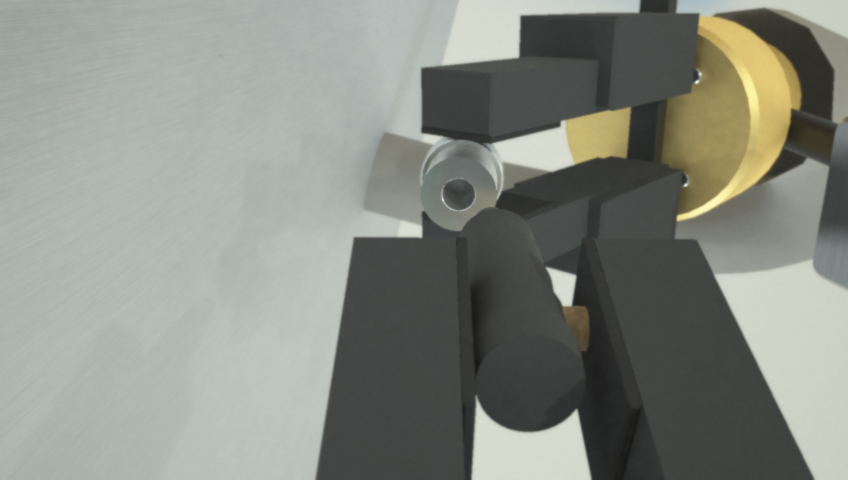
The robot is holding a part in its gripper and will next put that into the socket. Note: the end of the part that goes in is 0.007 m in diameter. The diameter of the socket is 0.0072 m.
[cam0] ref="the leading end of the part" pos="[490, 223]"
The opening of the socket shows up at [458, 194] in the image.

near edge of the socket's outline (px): [460, 178]
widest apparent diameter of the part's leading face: 36 px
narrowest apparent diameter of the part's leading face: 34 px
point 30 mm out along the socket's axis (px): [450, 237]
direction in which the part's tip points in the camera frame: [0.01, -0.32, 0.95]
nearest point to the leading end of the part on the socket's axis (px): [454, 217]
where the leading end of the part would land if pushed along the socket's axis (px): [491, 200]
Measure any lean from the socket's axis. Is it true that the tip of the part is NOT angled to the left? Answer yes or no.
no
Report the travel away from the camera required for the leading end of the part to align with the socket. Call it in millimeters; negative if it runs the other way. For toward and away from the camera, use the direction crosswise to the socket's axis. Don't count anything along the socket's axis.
-0.5
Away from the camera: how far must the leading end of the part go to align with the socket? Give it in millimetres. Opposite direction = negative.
-0.5
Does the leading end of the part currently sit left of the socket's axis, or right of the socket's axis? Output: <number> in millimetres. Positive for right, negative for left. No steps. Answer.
7.2
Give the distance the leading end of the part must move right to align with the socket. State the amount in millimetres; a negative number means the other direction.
-7.2
